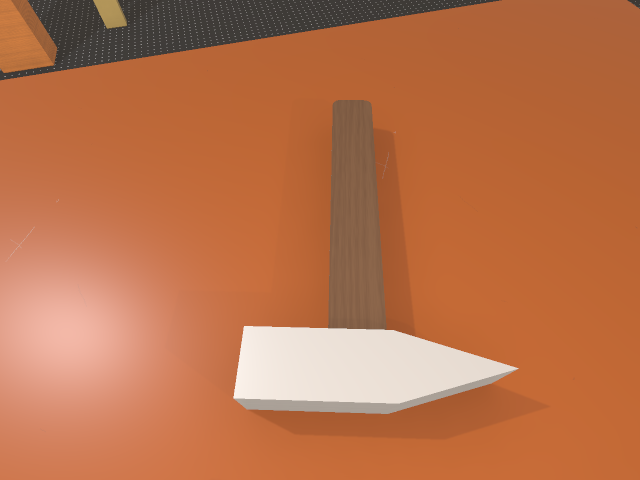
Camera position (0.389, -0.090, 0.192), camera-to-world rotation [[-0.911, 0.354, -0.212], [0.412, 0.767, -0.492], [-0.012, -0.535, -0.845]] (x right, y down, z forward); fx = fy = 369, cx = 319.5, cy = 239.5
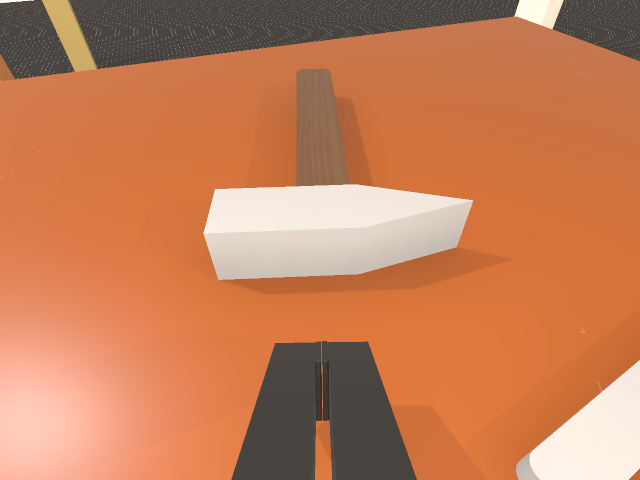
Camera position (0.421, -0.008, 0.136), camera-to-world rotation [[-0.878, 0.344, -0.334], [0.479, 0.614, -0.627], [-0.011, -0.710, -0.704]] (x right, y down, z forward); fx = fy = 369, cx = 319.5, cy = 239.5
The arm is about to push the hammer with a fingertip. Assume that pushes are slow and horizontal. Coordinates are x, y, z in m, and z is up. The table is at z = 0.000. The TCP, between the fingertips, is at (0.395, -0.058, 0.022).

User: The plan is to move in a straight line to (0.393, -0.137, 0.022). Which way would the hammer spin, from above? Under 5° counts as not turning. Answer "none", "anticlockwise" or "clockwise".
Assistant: clockwise
